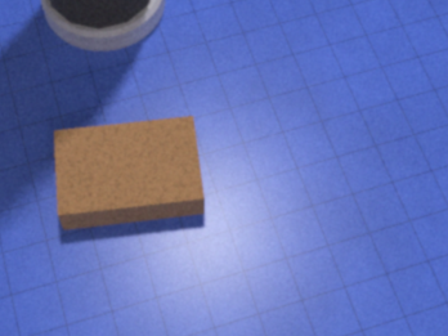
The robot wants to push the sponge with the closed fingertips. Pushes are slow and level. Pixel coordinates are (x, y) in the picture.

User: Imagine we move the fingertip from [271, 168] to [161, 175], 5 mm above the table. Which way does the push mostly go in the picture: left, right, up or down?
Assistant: left

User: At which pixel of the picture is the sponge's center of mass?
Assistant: [129, 172]

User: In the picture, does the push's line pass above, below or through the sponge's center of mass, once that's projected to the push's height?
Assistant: Through it

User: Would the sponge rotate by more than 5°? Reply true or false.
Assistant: false
